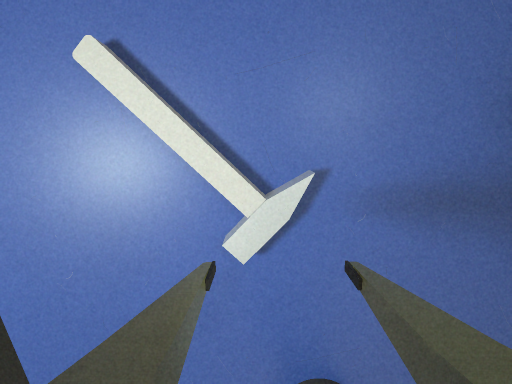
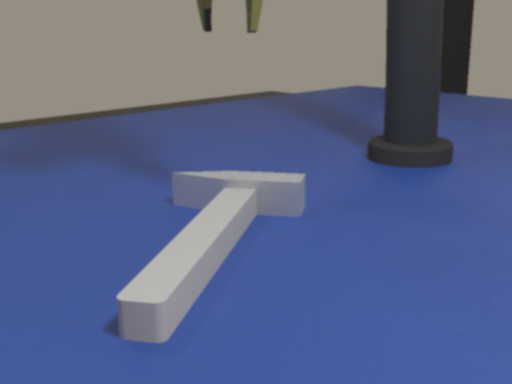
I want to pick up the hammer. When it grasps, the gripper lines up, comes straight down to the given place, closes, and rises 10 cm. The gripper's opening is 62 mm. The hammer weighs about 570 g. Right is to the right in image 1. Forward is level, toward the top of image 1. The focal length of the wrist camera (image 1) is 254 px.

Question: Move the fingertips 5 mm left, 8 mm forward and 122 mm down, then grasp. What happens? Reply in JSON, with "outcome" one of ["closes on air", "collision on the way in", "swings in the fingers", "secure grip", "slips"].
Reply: {"outcome": "collision on the way in"}

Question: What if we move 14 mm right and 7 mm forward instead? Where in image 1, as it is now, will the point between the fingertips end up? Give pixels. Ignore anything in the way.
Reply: (309, 251)

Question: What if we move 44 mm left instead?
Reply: (189, 265)
